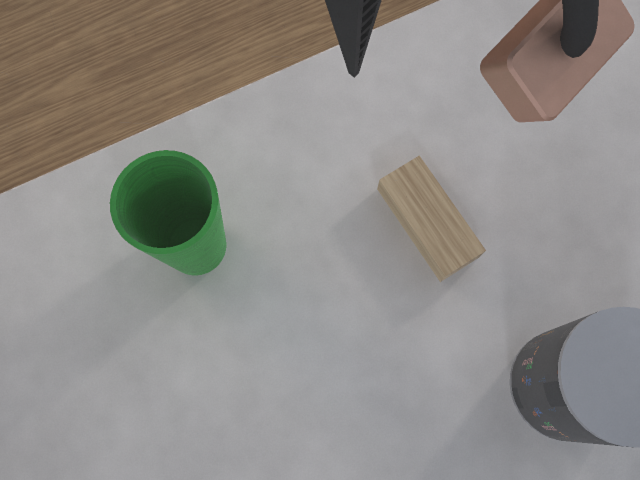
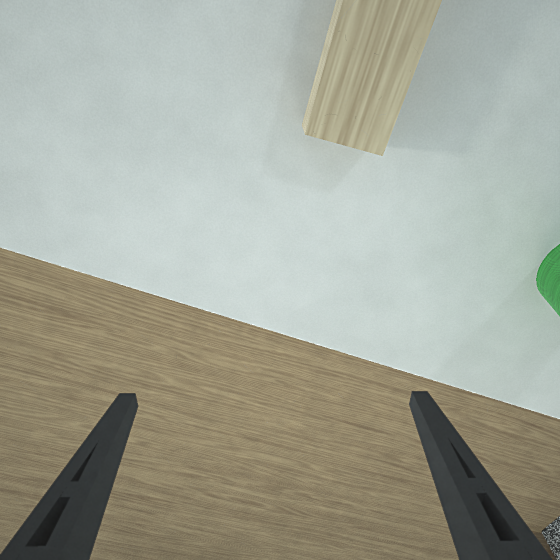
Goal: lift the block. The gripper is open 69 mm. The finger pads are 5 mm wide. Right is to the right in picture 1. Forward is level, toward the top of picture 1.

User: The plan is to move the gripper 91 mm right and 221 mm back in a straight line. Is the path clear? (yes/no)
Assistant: yes
